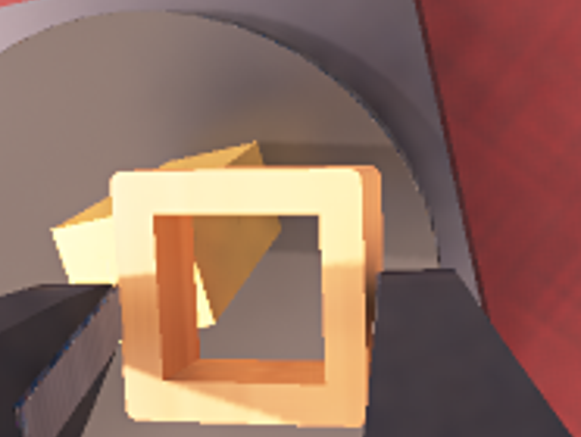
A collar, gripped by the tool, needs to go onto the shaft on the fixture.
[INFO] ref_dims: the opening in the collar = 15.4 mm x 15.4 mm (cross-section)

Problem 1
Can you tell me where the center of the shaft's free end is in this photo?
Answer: x=134, y=277

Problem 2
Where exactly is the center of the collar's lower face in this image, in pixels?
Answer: x=270, y=284

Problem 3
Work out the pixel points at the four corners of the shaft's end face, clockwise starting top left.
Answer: x=51, y=230, x=176, y=202, x=214, y=324, x=94, y=349

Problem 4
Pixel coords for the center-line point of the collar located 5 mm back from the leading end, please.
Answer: x=252, y=292

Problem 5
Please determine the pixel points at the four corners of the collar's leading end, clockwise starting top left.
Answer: x=153, y=168, x=381, y=165, x=387, y=399, x=167, y=393

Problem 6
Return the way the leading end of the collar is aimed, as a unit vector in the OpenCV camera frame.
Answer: [0.15, -0.15, 0.98]

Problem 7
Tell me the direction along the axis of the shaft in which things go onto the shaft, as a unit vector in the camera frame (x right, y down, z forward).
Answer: [0.02, -0.29, 0.96]

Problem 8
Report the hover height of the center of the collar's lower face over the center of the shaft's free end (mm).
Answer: 13.4 mm

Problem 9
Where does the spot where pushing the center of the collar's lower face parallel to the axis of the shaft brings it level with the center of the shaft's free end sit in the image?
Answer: x=292, y=248

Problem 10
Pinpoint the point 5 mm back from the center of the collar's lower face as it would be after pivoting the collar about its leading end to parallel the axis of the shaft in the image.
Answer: x=260, y=300

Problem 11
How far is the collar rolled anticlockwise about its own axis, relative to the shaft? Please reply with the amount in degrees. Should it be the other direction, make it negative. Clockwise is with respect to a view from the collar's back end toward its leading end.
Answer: -11

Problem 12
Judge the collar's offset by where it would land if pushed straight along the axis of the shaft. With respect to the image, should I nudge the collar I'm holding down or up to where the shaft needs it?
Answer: down

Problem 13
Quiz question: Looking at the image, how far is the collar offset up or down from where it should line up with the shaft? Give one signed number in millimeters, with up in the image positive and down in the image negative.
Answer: +3.6 mm

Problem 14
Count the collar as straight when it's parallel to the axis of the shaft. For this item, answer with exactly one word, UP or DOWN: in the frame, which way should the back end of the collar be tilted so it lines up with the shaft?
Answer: DOWN

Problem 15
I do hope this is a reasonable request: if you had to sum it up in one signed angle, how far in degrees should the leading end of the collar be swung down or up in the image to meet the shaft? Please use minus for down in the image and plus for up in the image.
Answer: +8°

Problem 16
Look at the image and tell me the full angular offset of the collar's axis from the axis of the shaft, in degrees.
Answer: 11°
